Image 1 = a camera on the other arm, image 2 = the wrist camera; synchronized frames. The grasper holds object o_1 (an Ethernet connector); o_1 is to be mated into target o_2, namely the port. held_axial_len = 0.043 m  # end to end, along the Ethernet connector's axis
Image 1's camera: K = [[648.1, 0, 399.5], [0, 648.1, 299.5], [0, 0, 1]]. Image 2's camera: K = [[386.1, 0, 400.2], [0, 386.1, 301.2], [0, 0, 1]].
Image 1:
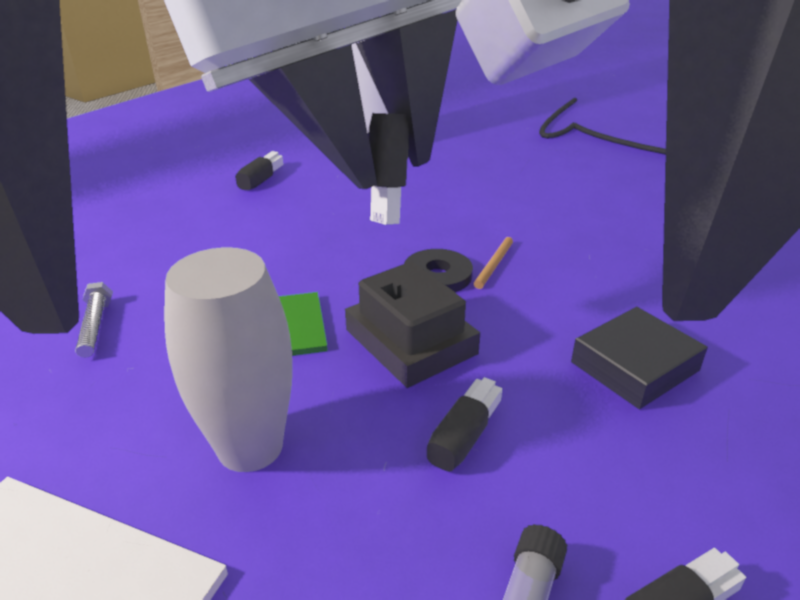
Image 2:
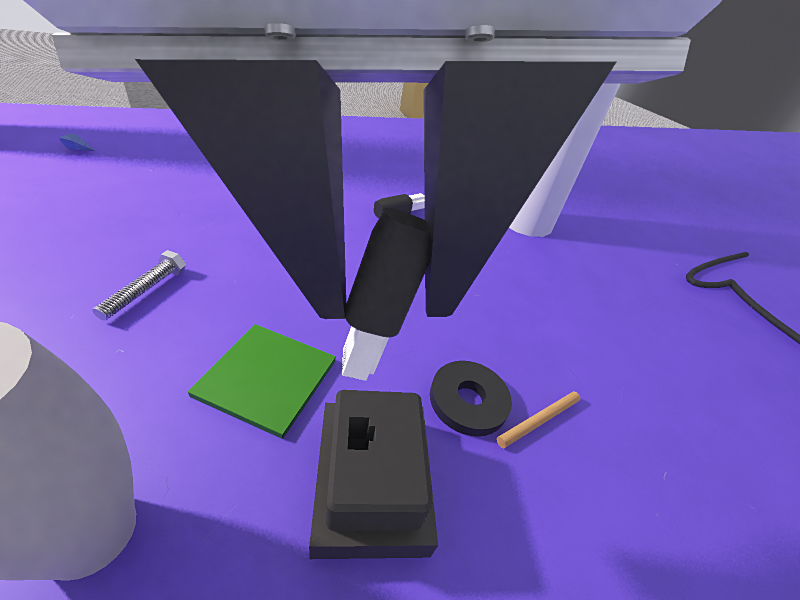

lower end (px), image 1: [384, 222]
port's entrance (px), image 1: [393, 291]
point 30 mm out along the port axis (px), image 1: [393, 232]
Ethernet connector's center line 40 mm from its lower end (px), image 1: [389, 122]
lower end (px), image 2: [353, 365]
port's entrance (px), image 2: [358, 432]
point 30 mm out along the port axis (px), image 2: [366, 379]
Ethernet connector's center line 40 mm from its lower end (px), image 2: [405, 233]
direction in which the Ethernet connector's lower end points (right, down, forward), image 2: [-0.35, 0.84, 0.41]
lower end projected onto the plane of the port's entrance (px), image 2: [346, 432]
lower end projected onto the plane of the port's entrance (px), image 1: [386, 294]
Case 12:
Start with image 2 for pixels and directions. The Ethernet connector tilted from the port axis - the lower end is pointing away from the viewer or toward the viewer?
toward
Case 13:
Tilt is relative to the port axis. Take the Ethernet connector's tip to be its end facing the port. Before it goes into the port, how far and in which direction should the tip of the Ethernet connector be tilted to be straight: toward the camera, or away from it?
15.1° away from the camera
